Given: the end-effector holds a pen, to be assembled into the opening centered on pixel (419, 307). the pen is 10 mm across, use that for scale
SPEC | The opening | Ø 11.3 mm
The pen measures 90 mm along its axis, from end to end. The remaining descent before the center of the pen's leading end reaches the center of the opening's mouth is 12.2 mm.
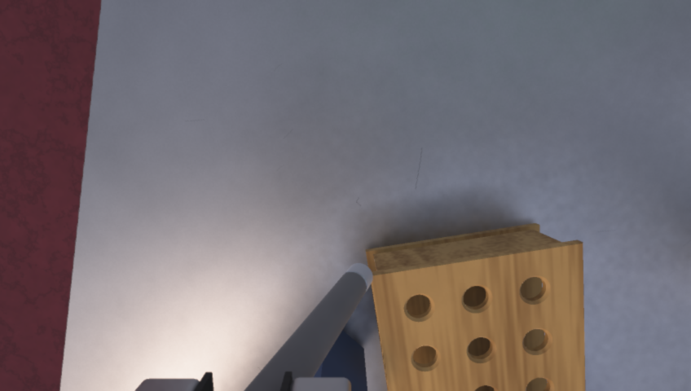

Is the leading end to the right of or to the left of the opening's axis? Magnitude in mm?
left, 18.6 mm
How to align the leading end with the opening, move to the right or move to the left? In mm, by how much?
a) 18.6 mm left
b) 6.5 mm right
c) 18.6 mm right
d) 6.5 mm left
c
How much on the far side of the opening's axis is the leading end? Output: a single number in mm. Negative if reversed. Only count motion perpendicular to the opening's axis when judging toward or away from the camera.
-28.3
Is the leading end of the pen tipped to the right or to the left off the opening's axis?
right
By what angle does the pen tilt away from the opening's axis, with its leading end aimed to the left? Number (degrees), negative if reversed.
-20
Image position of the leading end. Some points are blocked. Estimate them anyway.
(361, 274)
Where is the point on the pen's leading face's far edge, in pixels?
(363, 283)
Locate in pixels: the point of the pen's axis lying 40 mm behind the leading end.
(312, 340)
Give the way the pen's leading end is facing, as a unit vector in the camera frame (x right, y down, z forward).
[0.35, -0.19, 0.92]
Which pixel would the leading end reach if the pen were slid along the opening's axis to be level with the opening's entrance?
(359, 262)
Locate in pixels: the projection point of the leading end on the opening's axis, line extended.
(426, 324)
